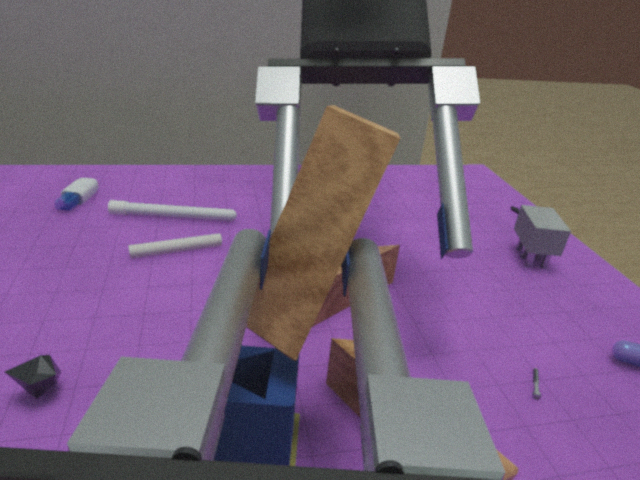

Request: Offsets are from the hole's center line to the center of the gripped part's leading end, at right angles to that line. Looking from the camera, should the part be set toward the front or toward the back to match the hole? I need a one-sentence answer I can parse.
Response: It should be set toward the front.
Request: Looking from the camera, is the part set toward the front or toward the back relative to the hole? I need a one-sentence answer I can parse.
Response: It is set toward the back.
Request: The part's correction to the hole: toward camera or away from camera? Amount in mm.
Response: Toward camera, 5.4 mm.
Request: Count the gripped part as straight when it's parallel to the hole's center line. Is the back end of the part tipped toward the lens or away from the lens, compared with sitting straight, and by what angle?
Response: Away from the lens, 7.1°
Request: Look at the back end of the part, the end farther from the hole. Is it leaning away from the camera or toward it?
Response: Away
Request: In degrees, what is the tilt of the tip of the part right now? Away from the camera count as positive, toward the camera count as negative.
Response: -7.1°
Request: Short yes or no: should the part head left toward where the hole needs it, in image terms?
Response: Yes
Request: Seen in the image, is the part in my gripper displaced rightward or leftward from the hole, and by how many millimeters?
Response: Rightward, 10.6 mm
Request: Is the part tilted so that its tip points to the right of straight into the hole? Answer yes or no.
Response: no
